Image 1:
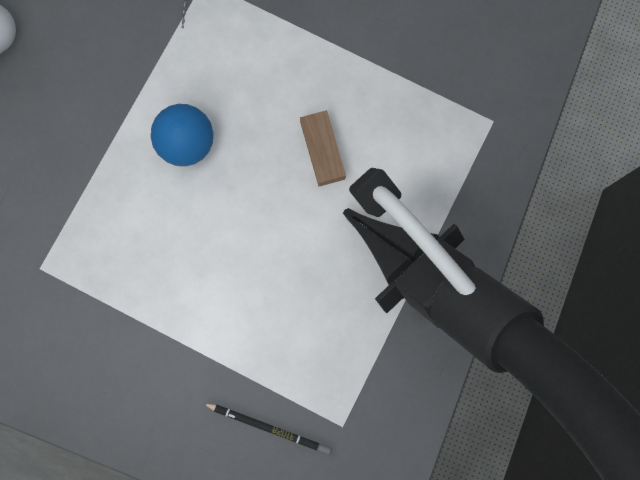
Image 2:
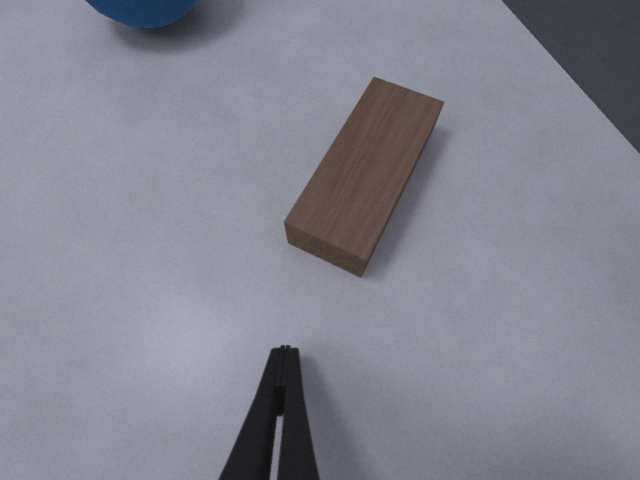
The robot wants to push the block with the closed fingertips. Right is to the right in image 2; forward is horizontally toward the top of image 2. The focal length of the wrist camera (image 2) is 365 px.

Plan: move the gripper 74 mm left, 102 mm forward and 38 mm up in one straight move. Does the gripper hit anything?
No.
